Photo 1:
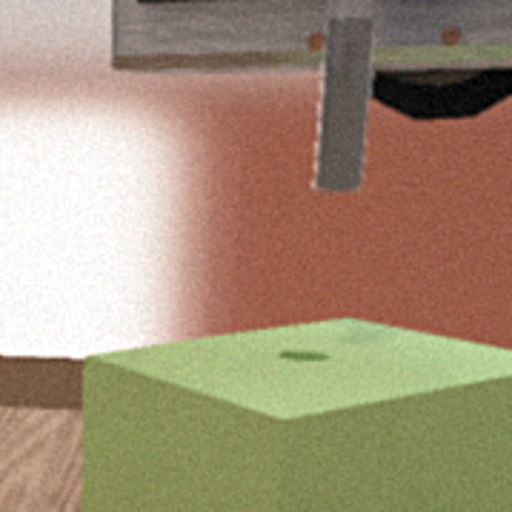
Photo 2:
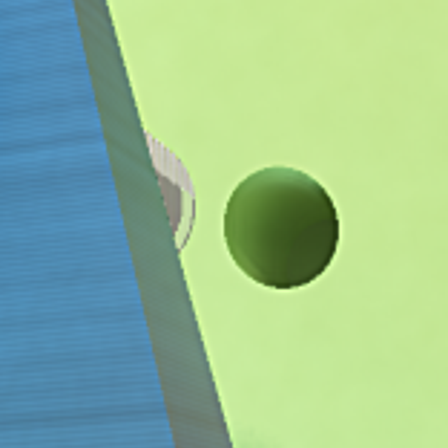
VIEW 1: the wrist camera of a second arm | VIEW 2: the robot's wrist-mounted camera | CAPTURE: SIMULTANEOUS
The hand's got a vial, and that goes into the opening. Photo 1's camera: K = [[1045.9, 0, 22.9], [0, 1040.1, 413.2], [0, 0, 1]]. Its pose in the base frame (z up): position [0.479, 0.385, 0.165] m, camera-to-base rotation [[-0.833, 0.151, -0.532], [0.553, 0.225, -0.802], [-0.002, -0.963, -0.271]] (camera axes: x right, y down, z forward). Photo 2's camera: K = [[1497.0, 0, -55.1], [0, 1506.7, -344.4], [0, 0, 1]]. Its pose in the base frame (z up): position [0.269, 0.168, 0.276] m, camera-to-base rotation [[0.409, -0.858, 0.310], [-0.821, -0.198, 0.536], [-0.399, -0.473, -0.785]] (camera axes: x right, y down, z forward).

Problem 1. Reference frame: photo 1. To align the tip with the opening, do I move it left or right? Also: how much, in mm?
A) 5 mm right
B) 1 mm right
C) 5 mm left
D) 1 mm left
C

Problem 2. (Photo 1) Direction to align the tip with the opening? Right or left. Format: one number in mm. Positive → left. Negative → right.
+5

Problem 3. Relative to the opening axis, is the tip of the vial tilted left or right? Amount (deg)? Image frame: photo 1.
0.0°

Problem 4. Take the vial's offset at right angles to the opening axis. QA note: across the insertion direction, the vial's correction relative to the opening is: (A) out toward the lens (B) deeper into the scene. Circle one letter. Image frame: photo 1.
A

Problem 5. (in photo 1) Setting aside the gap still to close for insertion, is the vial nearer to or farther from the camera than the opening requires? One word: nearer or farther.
farther
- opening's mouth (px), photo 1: (303, 355)
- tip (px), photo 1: (337, 191)
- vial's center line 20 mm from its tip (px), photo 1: (344, 104)
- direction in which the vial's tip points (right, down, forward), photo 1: [0.00, 0.96, 0.27]
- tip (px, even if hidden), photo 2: (132, 207)
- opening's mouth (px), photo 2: (280, 226)
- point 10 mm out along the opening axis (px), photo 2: (258, 208)
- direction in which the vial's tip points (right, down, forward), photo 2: [0.40, 0.47, 0.79]
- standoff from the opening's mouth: 40 mm
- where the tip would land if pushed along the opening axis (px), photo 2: (247, 278)
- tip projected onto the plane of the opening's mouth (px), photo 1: (325, 353)
